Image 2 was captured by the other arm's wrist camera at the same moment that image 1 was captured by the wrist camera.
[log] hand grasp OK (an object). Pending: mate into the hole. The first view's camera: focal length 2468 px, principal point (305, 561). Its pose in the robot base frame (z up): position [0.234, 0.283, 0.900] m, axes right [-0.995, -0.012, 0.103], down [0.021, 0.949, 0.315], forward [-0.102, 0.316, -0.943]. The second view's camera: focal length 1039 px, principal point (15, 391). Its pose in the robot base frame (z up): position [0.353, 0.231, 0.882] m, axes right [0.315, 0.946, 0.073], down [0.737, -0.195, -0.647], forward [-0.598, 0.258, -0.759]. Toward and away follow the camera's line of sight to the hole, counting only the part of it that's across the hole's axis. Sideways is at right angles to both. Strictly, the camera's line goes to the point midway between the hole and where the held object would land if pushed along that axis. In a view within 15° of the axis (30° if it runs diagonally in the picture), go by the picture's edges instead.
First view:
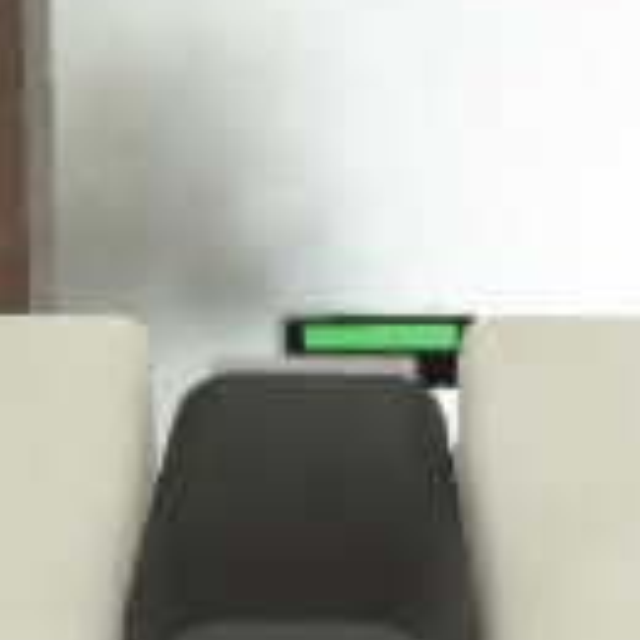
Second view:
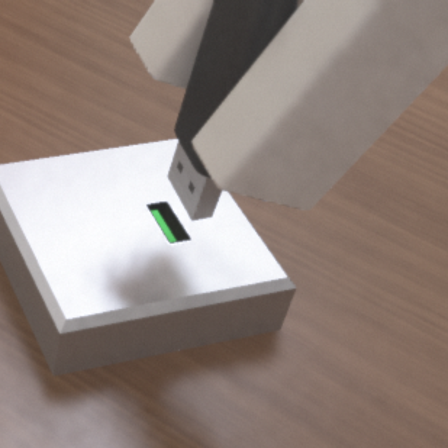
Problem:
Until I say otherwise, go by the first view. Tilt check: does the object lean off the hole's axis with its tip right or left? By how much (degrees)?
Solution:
6 degrees right
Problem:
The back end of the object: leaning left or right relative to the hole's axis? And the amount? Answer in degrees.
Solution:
6 degrees left
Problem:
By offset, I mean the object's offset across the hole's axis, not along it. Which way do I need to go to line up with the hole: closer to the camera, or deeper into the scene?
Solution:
Deeper into the scene.
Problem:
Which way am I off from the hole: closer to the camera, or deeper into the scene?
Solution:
Closer to the camera.
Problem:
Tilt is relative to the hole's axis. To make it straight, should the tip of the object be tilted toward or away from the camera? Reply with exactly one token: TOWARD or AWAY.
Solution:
TOWARD
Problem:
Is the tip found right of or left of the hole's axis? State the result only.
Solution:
Left
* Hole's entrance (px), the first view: (381, 353)
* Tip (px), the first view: (313, 392)
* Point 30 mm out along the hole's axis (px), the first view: (457, 489)
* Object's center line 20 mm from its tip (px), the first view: (308, 489)
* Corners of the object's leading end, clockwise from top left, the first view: (211, 355), (415, 355), (414, 429), (212, 429)
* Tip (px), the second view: (189, 197)
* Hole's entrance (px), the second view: (168, 222)
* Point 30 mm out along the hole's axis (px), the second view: (199, 92)
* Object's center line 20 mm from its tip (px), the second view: (217, 115)
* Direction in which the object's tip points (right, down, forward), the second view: [-0.11, 0.55, 0.83]
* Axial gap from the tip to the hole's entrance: 11 mm
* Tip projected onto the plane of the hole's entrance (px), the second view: (178, 240)
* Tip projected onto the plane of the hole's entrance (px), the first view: (295, 350)
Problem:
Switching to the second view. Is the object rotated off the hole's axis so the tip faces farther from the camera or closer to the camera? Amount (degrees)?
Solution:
6 degrees farther
